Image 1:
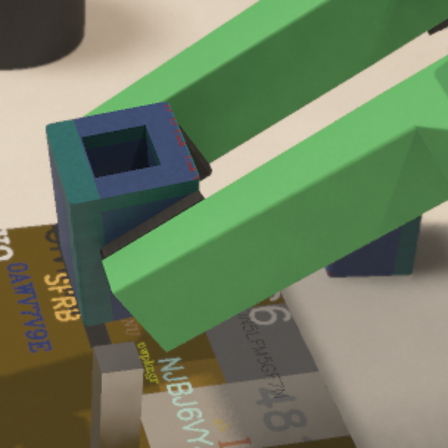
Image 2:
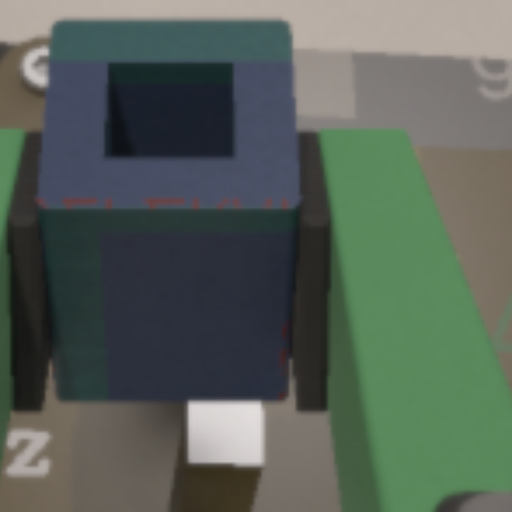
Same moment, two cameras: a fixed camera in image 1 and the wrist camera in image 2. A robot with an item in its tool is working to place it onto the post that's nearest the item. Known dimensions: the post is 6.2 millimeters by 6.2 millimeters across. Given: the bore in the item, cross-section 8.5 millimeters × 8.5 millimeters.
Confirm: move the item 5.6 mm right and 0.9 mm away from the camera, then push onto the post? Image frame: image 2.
No. Tilt the item's rear end 5.6° right and 6.2° toward the camera, pivoting on its bottom. Then make that move, and slide it straight on.
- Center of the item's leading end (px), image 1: [131, 274]
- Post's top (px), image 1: [118, 357]
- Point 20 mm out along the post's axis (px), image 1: [122, 247]
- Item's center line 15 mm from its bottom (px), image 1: [124, 191]
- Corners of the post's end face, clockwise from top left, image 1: [93, 346], [133, 341], [143, 368], [101, 373]
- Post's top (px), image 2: [225, 427]
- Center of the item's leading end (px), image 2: [172, 307]
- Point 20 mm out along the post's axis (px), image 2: [249, 307]
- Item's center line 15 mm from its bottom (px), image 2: [171, 175]
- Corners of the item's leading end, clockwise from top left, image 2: [66, 217], [281, 217], [289, 405], [53, 405]
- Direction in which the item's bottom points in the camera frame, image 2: [0.00, 0.75, 0.66]
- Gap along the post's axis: 19.6 mm
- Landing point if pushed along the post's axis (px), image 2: [155, 425]
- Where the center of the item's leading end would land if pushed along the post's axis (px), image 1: [127, 382]

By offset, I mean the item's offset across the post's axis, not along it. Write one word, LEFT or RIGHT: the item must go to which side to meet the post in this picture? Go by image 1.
LEFT

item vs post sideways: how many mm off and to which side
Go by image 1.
1.5 mm, right

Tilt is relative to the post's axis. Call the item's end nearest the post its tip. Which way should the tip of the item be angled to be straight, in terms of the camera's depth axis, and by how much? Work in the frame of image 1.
Toward the camera, 6.2°

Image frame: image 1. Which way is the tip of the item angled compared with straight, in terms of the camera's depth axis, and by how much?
Away from the camera, 6.2°
